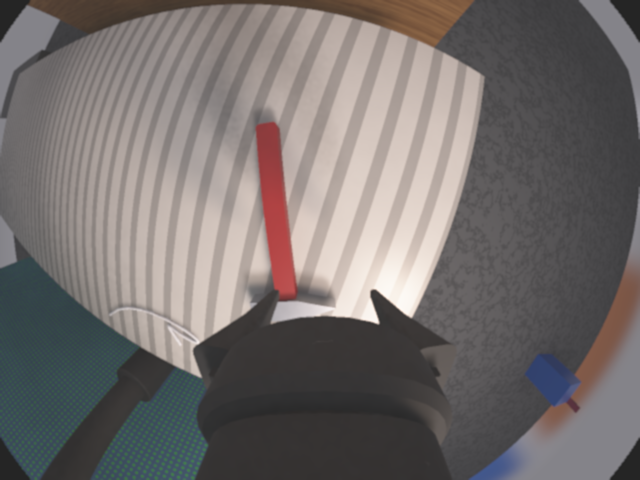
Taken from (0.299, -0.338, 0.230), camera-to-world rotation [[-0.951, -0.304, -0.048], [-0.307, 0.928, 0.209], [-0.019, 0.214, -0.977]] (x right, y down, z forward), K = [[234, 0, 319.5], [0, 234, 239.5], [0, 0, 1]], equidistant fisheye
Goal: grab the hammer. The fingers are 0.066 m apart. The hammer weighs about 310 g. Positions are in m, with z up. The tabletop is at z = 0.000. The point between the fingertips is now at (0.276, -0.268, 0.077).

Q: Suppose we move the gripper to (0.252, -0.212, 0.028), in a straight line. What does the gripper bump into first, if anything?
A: Nothing

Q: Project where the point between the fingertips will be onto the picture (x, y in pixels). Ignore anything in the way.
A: (330, 326)

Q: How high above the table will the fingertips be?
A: 0.028 m

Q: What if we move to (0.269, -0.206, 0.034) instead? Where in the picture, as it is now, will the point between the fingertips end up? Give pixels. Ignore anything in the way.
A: (312, 330)

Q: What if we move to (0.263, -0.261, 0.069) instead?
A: (339, 302)

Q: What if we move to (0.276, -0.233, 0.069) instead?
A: (311, 326)

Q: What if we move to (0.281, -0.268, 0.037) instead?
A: (320, 273)
